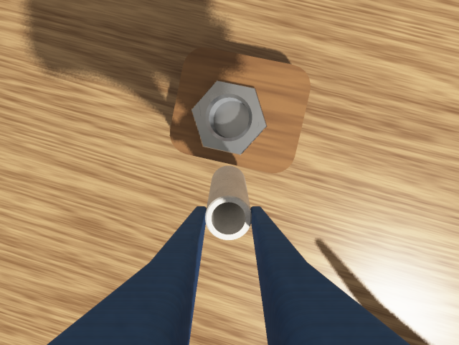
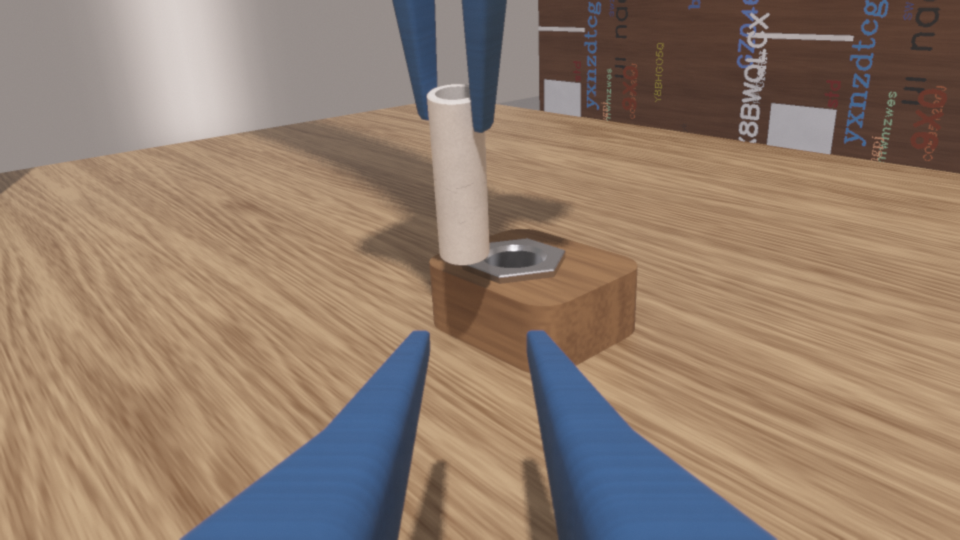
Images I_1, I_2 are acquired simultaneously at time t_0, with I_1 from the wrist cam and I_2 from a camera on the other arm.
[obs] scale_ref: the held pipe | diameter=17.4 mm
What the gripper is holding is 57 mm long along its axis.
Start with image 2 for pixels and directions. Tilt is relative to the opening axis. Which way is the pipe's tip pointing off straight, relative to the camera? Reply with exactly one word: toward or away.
away
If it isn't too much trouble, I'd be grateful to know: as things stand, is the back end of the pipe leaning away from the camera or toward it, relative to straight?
Toward
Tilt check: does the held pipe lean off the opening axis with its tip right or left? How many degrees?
left, 0.2 degrees
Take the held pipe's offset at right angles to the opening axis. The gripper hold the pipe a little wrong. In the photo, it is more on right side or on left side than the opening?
Left side
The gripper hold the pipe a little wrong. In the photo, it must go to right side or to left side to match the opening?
Right side
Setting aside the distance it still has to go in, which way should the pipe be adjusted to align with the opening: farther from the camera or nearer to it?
Farther
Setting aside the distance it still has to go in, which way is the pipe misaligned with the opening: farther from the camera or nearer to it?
Nearer
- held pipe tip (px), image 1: [228, 182]
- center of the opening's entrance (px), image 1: [228, 117]
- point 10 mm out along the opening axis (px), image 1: [226, 116]
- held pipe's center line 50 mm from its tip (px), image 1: [228, 212]
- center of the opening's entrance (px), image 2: [514, 256]
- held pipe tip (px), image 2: [464, 251]
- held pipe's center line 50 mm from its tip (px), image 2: [456, 114]
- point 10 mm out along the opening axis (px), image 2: [513, 231]
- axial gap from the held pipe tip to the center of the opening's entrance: 13.3 mm
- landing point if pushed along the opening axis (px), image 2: [466, 286]
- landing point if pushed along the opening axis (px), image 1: [231, 180]
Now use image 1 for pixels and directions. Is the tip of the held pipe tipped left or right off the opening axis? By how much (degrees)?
left, 6.1 degrees
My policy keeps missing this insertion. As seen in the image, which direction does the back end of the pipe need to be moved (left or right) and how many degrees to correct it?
Left, 6.1 degrees
